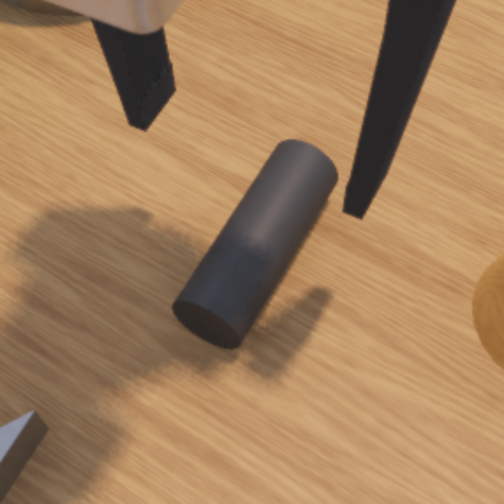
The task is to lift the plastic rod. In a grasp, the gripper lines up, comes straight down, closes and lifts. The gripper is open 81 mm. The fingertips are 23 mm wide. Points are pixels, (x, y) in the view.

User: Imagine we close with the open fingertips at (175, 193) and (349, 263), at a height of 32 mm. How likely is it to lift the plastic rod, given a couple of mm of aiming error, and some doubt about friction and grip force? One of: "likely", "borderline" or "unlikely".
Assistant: unlikely
